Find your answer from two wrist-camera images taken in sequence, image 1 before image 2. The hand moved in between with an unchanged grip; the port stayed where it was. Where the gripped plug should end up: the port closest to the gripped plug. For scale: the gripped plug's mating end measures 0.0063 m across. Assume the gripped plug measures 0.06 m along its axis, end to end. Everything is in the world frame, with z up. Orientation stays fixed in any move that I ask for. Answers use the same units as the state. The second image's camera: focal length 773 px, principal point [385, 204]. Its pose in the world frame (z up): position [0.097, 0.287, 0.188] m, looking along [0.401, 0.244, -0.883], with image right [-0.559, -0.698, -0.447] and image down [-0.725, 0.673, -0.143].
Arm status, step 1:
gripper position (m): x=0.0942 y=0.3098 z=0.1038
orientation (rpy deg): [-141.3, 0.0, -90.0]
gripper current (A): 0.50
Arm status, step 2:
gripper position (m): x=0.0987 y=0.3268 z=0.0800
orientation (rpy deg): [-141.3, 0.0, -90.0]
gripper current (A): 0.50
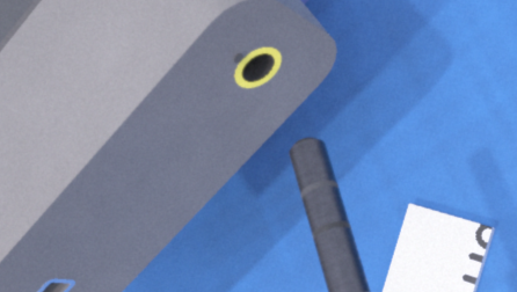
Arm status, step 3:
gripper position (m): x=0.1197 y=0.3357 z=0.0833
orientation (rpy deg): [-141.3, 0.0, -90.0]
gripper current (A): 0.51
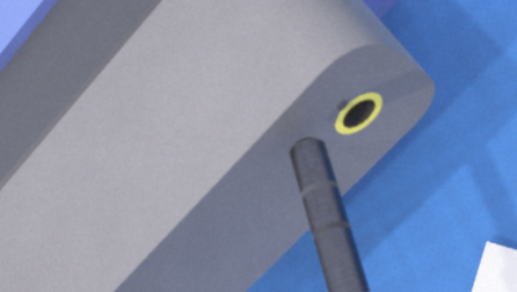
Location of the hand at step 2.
x=0.0987 y=0.3268 z=0.0800
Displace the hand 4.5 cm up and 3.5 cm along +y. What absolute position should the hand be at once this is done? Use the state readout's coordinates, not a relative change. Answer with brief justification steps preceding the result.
Now at x=0.1197 y=0.3357 z=0.0833
Move by x=0.0000 y=0.0350 z=0.0450
x: 0.1197 + 0.0000 = 0.1197
y: 0.3357 + 0.0350 = 0.3707
z: 0.0833 + 0.0450 = 0.1283
=> x=0.1197 y=0.3707 z=0.1283
